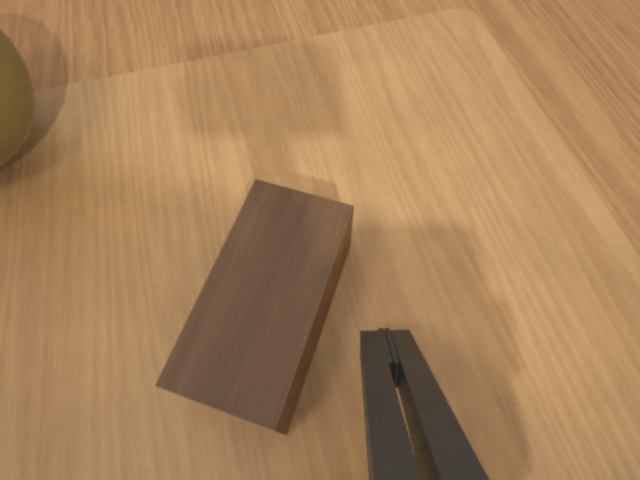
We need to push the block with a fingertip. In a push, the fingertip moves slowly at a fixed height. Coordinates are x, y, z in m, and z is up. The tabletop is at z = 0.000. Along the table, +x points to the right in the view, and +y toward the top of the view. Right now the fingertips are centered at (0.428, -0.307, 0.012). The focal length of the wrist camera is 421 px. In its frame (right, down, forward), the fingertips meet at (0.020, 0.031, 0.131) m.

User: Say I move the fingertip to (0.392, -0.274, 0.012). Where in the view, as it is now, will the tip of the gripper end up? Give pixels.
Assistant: (274, 245)

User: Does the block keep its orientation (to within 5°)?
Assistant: No

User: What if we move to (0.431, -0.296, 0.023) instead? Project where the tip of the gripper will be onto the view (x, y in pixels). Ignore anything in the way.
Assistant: (396, 294)

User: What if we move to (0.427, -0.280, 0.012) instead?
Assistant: (374, 262)
